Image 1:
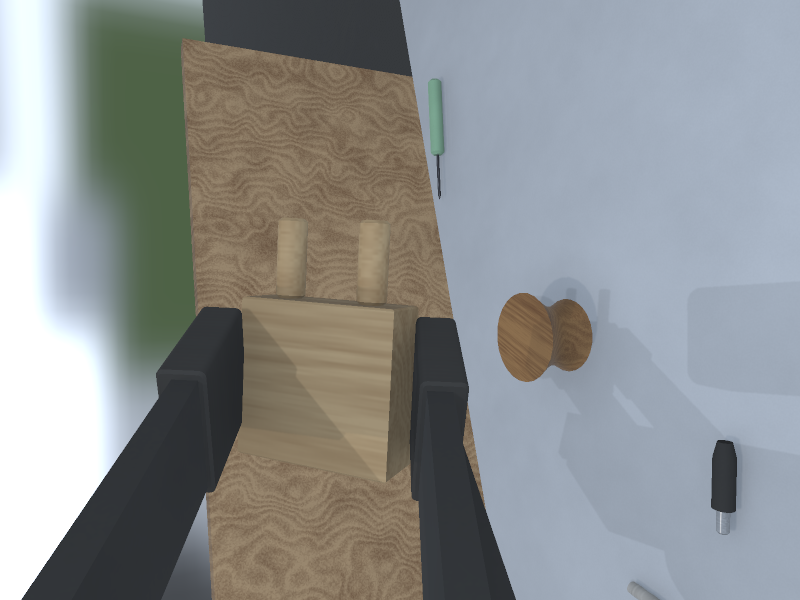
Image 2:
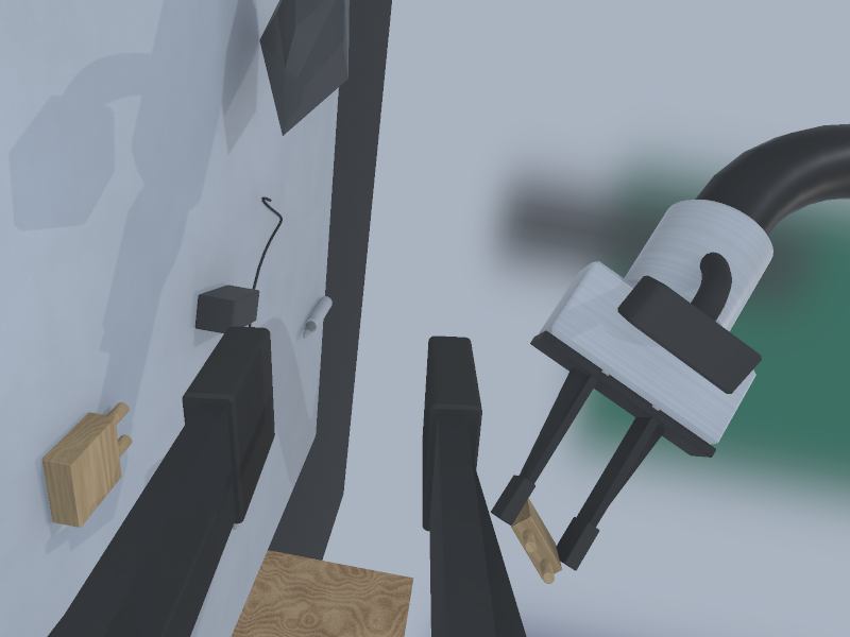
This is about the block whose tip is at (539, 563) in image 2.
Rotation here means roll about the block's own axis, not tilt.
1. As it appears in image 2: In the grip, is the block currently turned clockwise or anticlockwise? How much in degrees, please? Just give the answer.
25° clockwise

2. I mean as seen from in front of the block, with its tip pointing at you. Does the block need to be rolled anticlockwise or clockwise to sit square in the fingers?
anticlockwise
